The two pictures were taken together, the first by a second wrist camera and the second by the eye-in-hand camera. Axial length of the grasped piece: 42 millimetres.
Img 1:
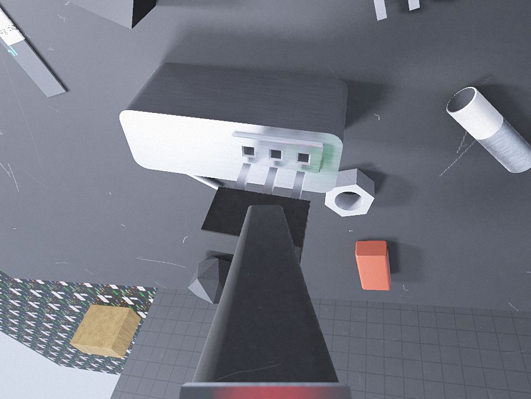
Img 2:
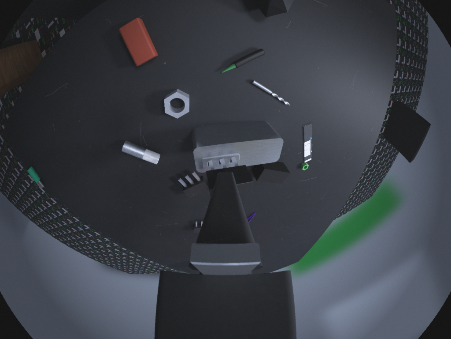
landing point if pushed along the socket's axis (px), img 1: [275, 165]
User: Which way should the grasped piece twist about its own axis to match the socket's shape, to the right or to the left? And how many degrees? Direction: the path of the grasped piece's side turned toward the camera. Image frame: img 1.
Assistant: 0.2° left
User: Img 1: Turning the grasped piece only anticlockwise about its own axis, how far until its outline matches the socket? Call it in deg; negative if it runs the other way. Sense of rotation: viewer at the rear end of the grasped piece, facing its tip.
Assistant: +0.2
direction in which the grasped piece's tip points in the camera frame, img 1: [0.22, -0.74, 0.63]
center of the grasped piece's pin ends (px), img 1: [273, 170]
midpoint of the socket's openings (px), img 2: [221, 162]
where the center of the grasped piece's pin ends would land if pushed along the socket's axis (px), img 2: [221, 158]
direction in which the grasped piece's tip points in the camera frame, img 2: [-0.22, -0.65, 0.73]
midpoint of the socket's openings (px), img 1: [275, 155]
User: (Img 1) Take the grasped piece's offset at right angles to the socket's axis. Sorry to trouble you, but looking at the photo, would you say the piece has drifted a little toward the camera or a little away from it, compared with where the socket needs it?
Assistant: away
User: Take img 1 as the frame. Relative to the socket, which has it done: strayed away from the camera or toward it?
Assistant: away
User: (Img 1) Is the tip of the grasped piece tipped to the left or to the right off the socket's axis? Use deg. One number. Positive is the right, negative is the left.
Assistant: +0.9
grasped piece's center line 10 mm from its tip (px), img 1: [269, 186]
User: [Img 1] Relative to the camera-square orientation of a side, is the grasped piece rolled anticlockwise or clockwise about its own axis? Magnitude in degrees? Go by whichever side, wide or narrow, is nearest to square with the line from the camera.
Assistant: 11.1° anticlockwise
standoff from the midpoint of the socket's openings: 3.0 mm
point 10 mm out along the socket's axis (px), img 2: [223, 169]
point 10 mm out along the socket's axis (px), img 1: [271, 171]
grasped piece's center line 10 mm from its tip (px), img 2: [223, 166]
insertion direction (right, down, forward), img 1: [0.20, -0.73, 0.65]
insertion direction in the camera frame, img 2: [-0.20, -0.67, 0.71]
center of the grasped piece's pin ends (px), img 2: [221, 160]
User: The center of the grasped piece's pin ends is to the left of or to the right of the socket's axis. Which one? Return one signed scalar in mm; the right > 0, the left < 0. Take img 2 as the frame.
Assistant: +1.3
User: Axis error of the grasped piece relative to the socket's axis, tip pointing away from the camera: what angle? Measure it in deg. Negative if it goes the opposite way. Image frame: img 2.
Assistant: +1.0
